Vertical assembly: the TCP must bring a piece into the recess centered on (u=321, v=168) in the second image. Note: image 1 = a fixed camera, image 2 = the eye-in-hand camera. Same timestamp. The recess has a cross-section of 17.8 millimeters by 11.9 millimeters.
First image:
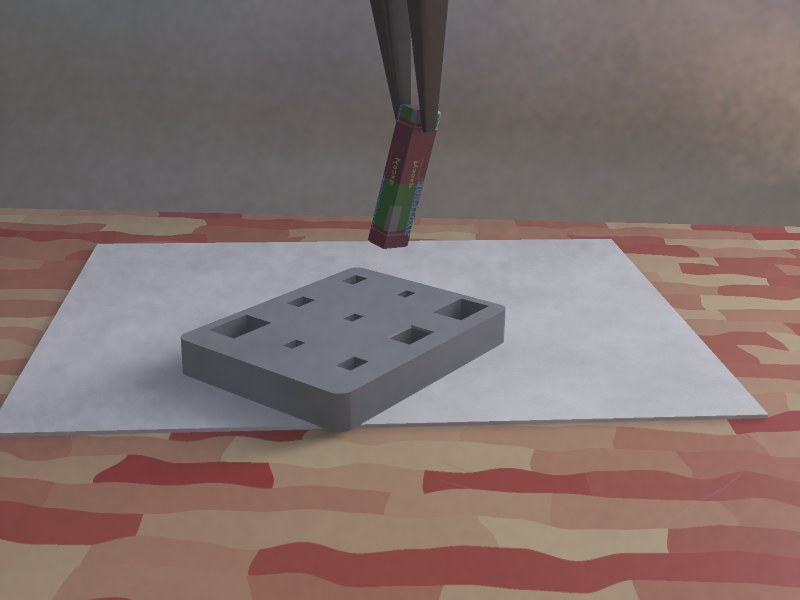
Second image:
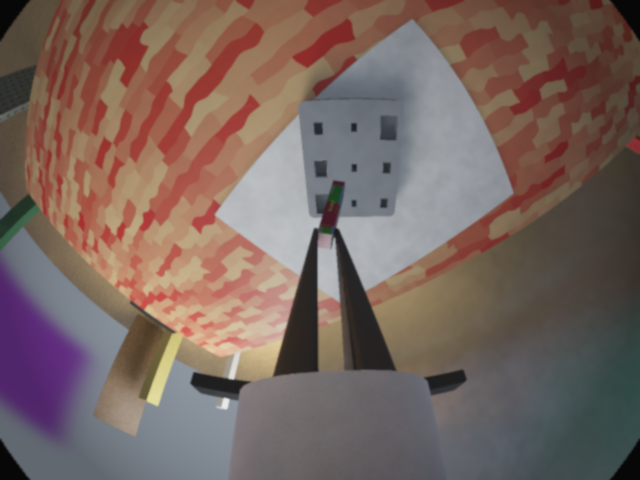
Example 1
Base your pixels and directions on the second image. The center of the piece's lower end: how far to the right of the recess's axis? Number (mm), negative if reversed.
+17.3
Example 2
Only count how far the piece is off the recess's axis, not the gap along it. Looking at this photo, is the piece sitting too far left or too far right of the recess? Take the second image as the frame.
It's sitting too far right.
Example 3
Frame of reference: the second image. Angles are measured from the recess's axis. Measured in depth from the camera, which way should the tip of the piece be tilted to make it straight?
Away from the camera
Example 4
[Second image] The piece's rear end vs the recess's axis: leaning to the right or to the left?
Left
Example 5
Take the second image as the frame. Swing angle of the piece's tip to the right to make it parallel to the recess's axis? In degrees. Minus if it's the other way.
-9
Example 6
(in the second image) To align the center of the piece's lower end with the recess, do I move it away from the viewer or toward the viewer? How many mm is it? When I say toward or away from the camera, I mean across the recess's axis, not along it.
Toward, 2.6 mm
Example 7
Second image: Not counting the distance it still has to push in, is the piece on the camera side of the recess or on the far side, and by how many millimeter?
On the far side, 2.6 mm.
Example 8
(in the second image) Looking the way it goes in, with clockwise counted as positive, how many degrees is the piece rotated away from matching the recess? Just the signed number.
+6
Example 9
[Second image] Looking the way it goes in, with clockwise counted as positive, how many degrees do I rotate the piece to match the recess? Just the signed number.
-6
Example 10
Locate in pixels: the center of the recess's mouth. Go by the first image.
[410, 334]
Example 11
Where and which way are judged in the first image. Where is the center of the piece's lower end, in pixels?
[387, 244]
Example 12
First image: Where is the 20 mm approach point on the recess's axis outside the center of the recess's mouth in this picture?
[411, 293]
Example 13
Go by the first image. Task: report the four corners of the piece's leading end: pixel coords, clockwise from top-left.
[369, 242], [391, 240], [404, 247], [383, 249]
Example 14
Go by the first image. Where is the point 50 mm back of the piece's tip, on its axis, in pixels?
[413, 139]
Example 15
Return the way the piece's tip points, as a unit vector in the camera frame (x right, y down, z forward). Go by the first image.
[-0.23, 0.91, 0.33]
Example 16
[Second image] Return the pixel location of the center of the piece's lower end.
[338, 188]
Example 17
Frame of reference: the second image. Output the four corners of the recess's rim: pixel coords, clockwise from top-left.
[314, 160], [326, 160], [327, 176], [315, 176]
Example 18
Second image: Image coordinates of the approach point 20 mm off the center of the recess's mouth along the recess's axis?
[320, 176]
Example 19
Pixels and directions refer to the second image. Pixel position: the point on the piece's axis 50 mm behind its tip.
[328, 226]
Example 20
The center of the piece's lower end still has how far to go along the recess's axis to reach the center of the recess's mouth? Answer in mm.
39.0 mm
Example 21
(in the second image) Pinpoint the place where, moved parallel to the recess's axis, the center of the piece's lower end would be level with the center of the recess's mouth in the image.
[337, 171]
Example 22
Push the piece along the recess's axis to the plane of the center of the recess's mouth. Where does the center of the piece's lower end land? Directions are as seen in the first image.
[386, 323]
